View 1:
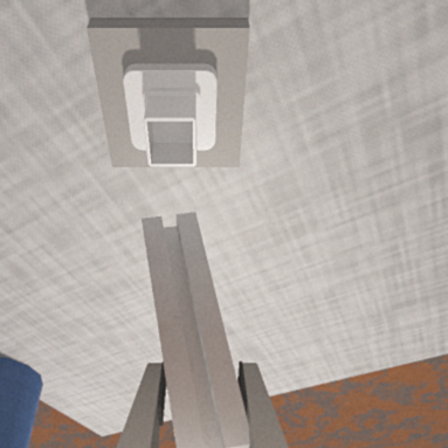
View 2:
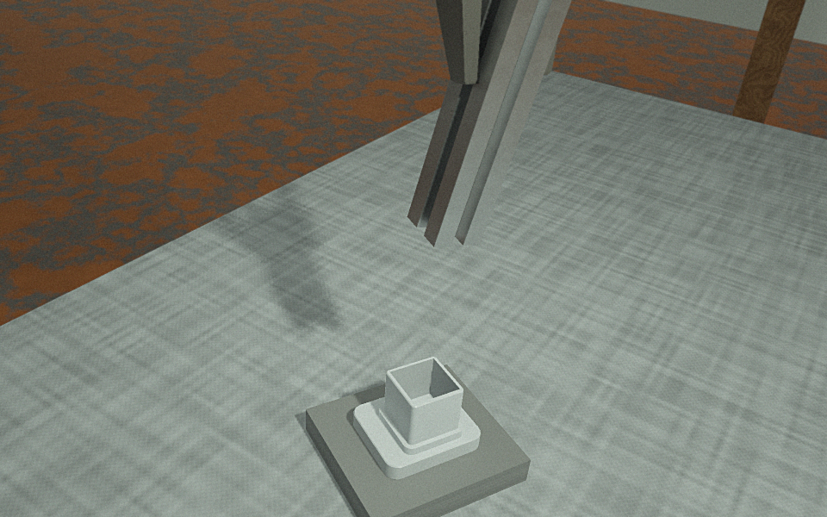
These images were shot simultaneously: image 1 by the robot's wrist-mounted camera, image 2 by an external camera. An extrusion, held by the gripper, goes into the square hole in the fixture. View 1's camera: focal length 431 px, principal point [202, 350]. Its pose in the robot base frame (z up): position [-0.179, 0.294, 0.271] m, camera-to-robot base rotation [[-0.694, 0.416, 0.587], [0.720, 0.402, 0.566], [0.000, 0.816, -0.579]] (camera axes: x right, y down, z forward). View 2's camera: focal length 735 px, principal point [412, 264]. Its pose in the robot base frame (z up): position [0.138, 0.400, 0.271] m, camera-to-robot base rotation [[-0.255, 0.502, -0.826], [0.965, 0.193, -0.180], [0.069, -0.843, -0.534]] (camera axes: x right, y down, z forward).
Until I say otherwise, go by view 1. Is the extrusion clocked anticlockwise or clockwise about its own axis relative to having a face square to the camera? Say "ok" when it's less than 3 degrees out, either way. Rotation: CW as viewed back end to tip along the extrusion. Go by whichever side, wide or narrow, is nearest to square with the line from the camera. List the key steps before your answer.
Across its tip, its midline runs from [144, 238] to [195, 232]
Square to the camera, that would run from [144, 240] to [195, 230]
So it's rolled about 5° clockwise
Answer: clockwise

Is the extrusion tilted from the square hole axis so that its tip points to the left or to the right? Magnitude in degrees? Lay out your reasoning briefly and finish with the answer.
Tip at [170, 235]
50 mm back along its center line: [191, 345]
If it were straight, that would be at [163, 339]
The difference has a component of 29.3 px to the right
At about 3.12 px/mm, that's 29.3 / 3.12 = 9.4 mm
Its back end leans asin(9.4 / 50) = 11° that way, so its tip points to the left
Answer: 11 degrees left

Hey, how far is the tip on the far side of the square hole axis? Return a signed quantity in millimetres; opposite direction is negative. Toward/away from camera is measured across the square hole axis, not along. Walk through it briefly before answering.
View 1: tip at [170, 235], square hole at [171, 143]
View 2: tip at [443, 230], square hole at [424, 380]
Let g be the gap along the axis, d the offset away from view 1's camera, and s the offset to the right in view 1
s ≈ 2.4 mm
In view 1 it looks 31.6 mm out along the axis: 0.49 g + 0.87 d - 0.01 s = 31.6
In view 2 it looks 54.3 mm out along the axis: 0.75 g - 0.59 d + 0.3 s = 54.3
Solving: g = 69.3 mm, d = -2.7 mm
Answer: -2.7

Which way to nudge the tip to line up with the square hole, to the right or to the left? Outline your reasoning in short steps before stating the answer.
Tip at [170, 235], square hole at [171, 143]
Gap along the axis ≈ 69.2 mm
Pushed straight in, it lands at [176, 139]
Its miss has a component of 5.1 px to the right
Scale that way ≈ 2.11 px/mm
Offset = 5.1 / 2.11 = 2.4 mm
Answer: left

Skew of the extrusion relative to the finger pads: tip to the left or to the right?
left

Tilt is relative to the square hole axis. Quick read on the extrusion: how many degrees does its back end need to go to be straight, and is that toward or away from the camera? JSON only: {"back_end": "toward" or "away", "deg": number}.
{"back_end": "toward", "deg": 4}

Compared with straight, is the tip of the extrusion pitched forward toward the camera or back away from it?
The tip is pitched forward toward the camera.

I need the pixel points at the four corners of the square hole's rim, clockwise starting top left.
[146, 121], [192, 121], [193, 164], [151, 164]

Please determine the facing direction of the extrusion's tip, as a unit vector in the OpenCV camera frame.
[-0.18, -0.85, 0.49]

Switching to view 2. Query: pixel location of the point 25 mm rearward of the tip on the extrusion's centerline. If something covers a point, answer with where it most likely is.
[463, 169]

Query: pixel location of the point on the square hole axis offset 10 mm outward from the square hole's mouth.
[426, 361]

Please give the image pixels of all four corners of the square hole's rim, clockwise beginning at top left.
[389, 372], [433, 358], [460, 389], [414, 404]

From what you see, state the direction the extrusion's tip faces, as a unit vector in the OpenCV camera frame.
[-0.27, 0.82, 0.51]

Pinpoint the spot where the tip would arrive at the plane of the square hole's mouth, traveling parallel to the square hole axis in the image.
[427, 375]
